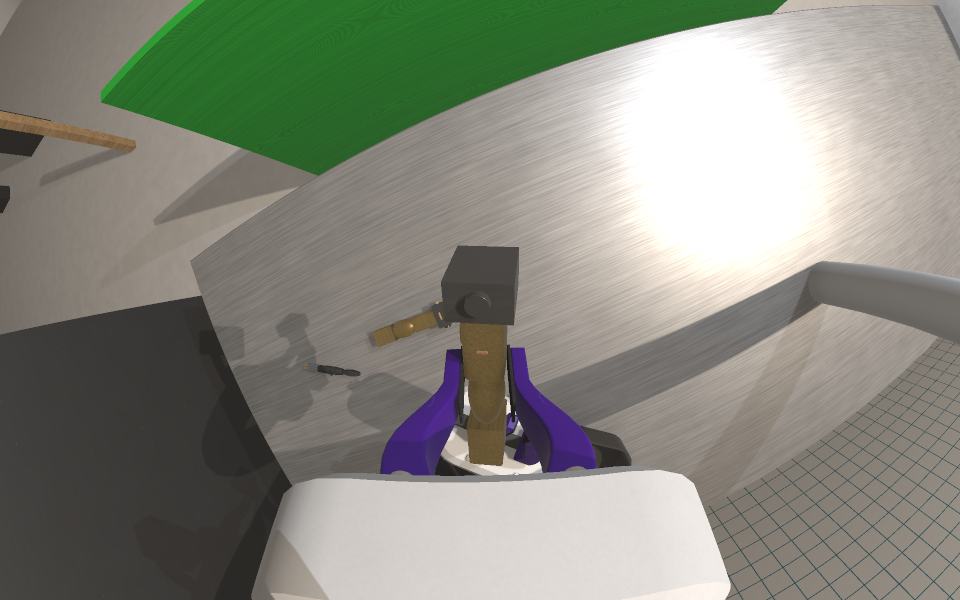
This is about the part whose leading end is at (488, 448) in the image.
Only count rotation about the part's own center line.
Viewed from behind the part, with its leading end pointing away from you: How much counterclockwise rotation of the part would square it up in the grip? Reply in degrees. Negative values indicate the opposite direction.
8
